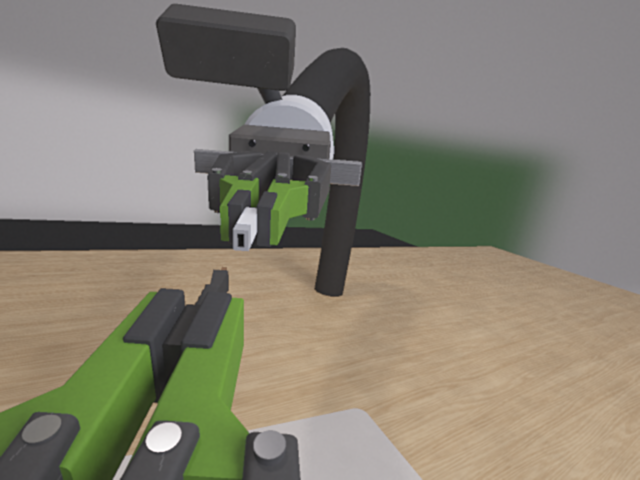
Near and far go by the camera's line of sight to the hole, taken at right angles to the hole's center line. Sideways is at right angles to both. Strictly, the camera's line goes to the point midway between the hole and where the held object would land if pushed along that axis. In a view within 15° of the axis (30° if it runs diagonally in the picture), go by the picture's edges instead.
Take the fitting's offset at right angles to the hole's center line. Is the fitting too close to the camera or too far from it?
Too far
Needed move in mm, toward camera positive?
4 mm
